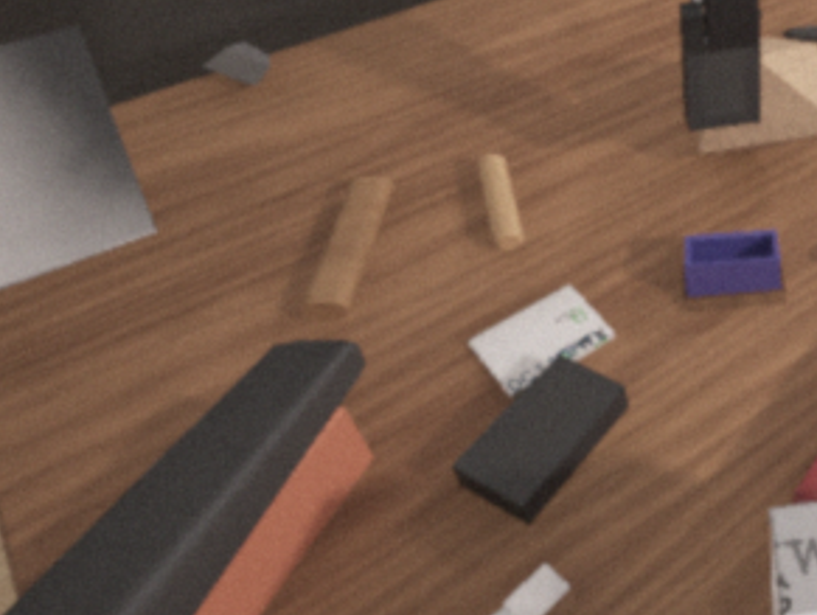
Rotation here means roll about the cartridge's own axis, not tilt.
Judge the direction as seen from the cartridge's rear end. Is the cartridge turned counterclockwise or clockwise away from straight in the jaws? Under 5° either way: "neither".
neither
